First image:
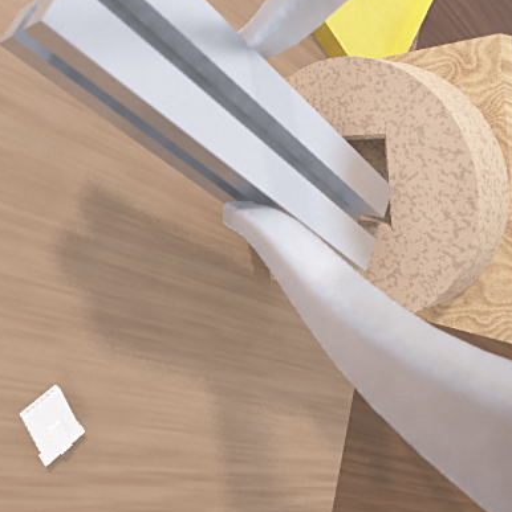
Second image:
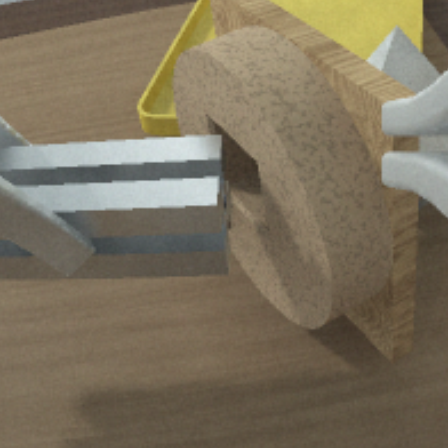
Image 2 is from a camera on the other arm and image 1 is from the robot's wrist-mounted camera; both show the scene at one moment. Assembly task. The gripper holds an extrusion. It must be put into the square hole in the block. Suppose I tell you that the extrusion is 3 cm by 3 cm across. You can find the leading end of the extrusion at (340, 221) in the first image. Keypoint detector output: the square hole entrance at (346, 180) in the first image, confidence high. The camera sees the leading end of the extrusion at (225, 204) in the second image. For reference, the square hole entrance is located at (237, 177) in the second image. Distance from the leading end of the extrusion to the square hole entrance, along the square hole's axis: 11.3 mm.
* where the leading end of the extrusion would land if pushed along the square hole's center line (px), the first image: (359, 218)
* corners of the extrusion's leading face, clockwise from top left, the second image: (222, 134), (232, 204), (229, 274), (216, 204)
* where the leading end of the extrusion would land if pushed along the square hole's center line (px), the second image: (257, 189)
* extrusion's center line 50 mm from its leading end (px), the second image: (67, 211)

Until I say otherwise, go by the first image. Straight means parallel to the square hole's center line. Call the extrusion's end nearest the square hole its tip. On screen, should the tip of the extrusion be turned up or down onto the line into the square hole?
up

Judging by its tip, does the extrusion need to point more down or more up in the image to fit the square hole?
up
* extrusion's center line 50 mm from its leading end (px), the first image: (254, 149)

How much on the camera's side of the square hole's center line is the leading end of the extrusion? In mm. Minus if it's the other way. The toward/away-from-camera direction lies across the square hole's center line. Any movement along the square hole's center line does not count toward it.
2

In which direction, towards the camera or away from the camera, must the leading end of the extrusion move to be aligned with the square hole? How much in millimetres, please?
away, 2 mm
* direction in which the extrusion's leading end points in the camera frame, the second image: [1.00, -0.06, -0.02]
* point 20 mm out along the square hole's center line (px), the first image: (311, 183)

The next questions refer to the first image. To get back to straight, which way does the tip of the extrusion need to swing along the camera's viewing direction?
Toward the camera

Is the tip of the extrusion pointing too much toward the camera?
No

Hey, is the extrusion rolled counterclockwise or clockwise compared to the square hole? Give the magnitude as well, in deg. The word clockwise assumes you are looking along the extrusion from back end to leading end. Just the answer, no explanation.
clockwise, 4°

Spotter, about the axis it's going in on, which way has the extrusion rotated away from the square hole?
Clockwise
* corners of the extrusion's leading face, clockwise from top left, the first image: (318, 180), (393, 188), (365, 271), (291, 251)

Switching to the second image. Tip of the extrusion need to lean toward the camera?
No
